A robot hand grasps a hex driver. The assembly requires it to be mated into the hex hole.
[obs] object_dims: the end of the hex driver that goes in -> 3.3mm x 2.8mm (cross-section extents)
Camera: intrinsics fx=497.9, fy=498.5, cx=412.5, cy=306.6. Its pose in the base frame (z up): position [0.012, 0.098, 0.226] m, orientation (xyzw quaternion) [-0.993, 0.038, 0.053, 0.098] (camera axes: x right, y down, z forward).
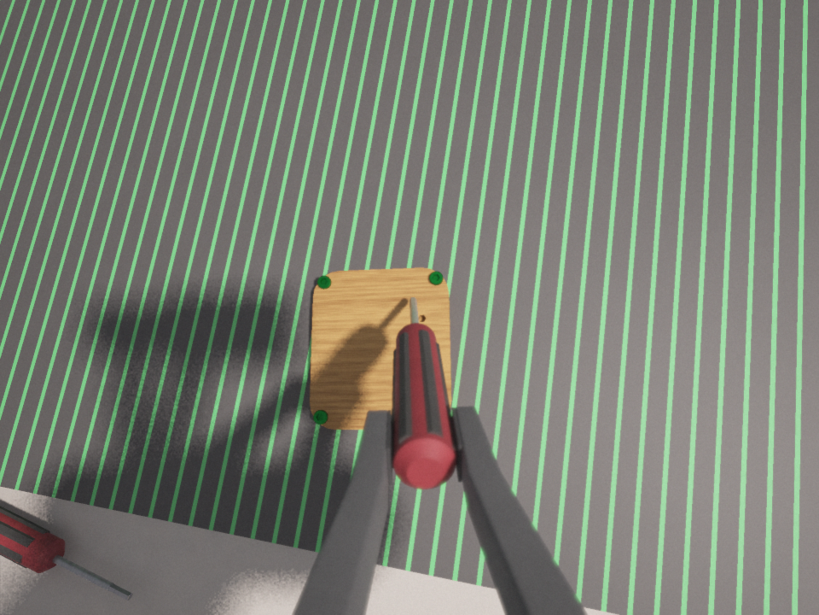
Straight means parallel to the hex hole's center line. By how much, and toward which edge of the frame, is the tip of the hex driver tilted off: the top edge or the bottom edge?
32° toward the top edge
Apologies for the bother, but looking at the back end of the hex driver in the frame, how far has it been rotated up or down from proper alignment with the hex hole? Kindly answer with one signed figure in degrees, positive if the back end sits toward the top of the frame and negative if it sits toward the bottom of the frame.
-32°
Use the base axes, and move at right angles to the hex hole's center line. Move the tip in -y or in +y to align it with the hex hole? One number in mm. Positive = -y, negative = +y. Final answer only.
+7
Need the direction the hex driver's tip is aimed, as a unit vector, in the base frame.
[-0.09, 0.54, -0.84]
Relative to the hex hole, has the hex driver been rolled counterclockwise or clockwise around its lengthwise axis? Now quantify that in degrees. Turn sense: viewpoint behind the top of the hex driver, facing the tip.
Can't tell exactly from this view: probably between 24° clockwise and 9° counterclockwise. I'd look again from closer, or from another side.
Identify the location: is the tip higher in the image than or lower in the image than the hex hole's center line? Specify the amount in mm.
7 mm higher
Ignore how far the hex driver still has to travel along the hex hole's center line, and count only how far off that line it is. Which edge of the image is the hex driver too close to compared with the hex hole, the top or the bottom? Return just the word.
top
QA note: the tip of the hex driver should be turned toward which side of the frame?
Right
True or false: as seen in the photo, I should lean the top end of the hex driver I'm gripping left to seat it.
True
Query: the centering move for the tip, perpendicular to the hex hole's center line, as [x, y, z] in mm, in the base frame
[2.7, -7.1, 0.0]
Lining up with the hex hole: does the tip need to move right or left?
right
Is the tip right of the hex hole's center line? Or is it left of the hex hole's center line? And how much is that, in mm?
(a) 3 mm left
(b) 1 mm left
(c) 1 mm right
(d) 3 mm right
a
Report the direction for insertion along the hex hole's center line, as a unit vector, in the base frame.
[0.00, 0.00, -1.00]
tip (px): (413, 299)
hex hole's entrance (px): (421, 318)
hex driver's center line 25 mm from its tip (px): (414, 322)
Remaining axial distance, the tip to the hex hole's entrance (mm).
Unclear when looking along the axis: probably 2 to 26 mm. A look from the side would help.
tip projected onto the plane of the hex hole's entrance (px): (414, 303)
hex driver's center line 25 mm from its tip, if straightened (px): (405, 286)
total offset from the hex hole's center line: 8 mm
